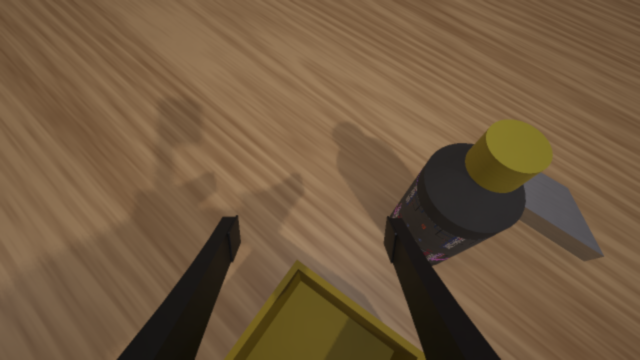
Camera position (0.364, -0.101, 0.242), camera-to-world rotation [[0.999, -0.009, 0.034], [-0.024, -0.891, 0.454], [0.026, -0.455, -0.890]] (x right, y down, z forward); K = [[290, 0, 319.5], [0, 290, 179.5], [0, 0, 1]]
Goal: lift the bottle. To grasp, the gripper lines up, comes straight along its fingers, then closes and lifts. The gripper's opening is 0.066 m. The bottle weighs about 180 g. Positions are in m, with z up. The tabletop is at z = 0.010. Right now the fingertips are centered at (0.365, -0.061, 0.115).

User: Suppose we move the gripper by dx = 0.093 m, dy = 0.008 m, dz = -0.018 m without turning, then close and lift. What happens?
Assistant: It slips out of the fingers as they lift.

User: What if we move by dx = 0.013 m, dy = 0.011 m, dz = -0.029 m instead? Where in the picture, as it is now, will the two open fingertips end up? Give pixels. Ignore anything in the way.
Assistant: (276, 226) and (394, 227)

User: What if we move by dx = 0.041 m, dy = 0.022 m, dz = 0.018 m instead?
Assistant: (331, 165) and (480, 167)
